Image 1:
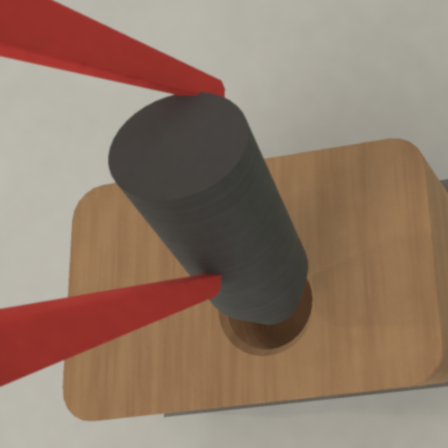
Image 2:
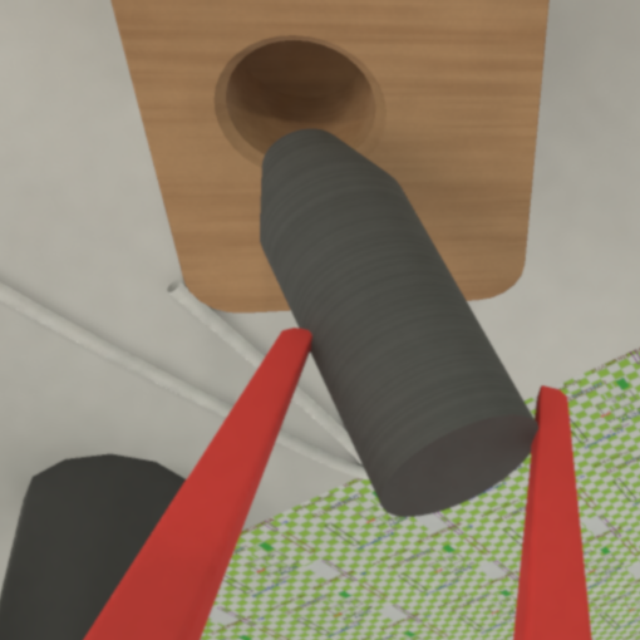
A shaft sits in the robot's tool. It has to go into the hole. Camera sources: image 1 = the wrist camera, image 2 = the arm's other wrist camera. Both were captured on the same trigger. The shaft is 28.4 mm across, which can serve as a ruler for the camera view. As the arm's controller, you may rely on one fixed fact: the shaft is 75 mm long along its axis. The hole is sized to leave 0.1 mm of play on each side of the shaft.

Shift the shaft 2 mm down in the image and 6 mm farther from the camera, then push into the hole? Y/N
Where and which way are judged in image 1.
No. Tilt the shaft's rear end 20° down in the image and 3° farther from the camera, pivoting on its tip. Then make that move, and guide it straight in.
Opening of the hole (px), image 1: (266,302)
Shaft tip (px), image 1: (273,298)
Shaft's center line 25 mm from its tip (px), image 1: (249,258)
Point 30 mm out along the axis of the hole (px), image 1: (218,291)
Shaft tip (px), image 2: (303,161)
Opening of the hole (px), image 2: (302,111)
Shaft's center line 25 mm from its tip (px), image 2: (350,251)
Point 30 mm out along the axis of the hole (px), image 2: (303,204)
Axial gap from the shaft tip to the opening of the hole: 8 mm
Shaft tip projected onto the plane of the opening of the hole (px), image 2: (303,137)
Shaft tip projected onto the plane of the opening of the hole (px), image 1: (284,301)
